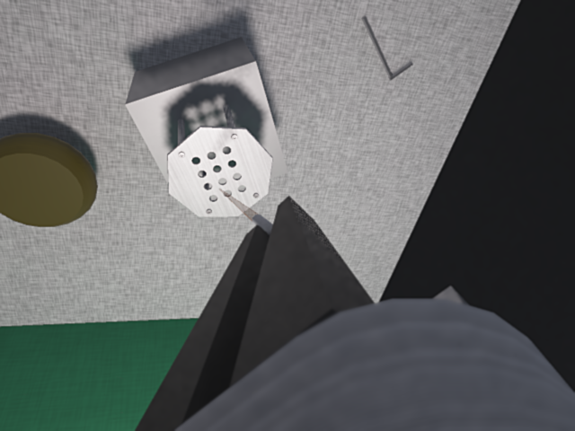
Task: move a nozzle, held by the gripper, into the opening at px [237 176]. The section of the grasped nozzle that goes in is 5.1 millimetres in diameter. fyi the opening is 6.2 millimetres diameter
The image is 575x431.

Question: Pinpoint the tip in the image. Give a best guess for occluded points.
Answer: (219, 189)
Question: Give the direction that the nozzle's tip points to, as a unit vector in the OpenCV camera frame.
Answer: [-0.48, -0.33, 0.81]
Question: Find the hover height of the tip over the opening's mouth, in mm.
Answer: 34.5
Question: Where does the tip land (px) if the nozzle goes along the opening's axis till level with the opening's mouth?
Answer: (215, 162)
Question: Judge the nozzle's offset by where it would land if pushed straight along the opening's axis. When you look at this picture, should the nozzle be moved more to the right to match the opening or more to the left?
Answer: right
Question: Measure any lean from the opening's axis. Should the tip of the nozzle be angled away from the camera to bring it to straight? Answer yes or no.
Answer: no
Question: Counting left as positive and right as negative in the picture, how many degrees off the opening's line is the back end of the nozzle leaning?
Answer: -17°
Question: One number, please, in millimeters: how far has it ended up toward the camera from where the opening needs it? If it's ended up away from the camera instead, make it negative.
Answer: +14.2 mm
